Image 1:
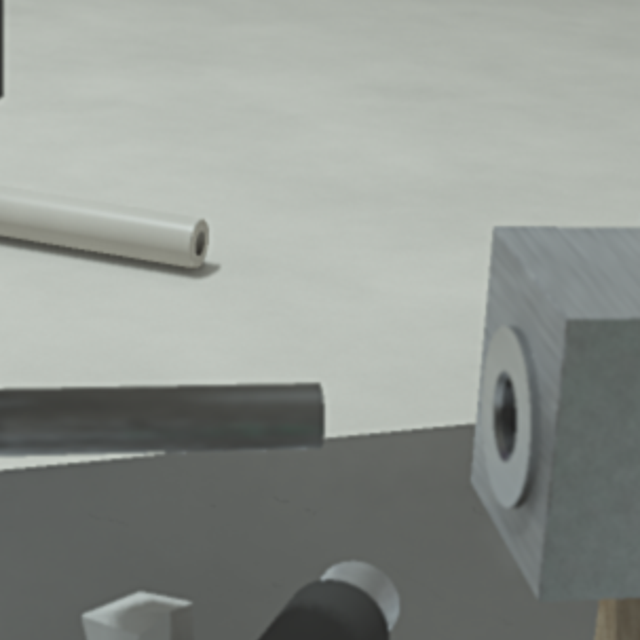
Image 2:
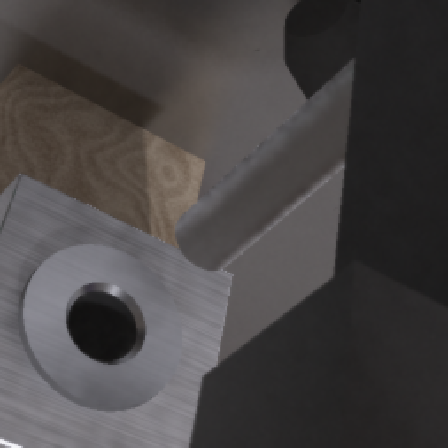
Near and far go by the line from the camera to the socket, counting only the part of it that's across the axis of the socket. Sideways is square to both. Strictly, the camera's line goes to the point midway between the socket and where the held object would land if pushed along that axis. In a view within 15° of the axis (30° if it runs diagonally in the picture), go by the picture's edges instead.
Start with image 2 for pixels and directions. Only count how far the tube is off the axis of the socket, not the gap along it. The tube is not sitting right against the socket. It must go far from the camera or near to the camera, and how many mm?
Far from the camera, by 0.7 mm.
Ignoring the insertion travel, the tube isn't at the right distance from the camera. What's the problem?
It's too close to the camera.
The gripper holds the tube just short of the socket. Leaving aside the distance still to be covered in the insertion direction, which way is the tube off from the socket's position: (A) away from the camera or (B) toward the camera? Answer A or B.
B
